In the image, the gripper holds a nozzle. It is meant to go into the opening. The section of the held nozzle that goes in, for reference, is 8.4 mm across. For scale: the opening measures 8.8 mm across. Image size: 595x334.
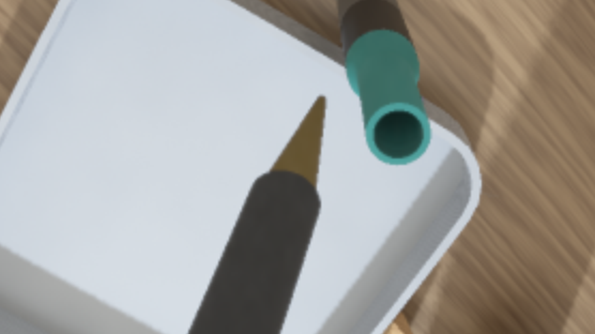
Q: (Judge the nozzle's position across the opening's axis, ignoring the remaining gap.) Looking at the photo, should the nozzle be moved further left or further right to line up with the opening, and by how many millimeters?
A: Further right, 12.0 mm
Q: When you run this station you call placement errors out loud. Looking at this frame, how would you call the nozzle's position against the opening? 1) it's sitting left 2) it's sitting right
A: 1
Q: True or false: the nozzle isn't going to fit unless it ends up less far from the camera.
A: False
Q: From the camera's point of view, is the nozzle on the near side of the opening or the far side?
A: The near side.
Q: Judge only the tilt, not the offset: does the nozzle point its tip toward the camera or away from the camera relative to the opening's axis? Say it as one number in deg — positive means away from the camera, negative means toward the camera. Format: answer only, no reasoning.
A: -8
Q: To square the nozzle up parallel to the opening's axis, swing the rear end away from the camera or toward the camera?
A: Toward
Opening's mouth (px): (398, 134)
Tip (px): (321, 99)
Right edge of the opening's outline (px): (423, 131)
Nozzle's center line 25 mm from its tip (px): (292, 180)
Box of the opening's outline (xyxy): [373, 110, 423, 158]
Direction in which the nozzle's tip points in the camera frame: [0.32, -0.55, 0.77]
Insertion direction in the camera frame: [0.16, -0.41, 0.90]
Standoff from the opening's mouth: 1.4 mm
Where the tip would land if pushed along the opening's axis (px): (321, 96)
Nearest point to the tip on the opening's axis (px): (399, 137)
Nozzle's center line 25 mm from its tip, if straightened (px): (324, 155)
